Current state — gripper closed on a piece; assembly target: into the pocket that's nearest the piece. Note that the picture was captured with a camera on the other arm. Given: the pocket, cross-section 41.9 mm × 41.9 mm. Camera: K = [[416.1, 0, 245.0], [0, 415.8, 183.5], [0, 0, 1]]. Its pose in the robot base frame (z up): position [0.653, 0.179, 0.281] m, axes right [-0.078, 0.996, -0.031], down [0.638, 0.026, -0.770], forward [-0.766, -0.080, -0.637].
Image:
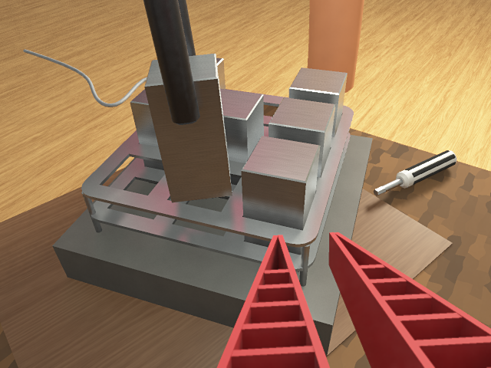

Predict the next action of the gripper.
Tilt the piece's tail end 2° to the right and 4° nearer to the camera, pivoting on its bottom. Twist it 25° clockwise, as seen from its tail end. Move the piece 2 mm to the right and 6 mm further from the camera. Then guide it straight in.
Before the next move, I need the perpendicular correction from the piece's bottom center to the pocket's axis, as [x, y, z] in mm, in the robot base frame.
[-5.9, 0.6, 0.0]
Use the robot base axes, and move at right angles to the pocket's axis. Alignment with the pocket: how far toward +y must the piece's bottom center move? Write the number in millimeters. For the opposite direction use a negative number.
1
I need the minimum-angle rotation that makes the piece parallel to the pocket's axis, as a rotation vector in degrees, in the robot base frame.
[-3, 3, 0]
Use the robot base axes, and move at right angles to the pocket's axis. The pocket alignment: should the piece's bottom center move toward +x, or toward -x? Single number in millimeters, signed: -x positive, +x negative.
6
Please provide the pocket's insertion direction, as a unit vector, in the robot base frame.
[0.00, 0.00, -1.00]
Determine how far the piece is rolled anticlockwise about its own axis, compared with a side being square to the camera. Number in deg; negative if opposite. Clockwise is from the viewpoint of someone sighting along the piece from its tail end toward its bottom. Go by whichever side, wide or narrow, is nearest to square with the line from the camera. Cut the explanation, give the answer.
-6
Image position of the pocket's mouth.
(205, 187)
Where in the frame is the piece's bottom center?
(202, 182)
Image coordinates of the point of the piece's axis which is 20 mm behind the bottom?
(198, 158)
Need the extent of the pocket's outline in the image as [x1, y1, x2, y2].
[166, 166, 241, 212]
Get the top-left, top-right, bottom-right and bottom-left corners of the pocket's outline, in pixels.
(191, 166), (241, 175), (221, 212), (166, 199)
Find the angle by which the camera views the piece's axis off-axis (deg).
55
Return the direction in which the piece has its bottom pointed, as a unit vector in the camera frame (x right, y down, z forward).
[0.08, 0.80, 0.59]
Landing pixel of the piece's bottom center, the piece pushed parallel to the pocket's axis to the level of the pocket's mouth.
(203, 192)
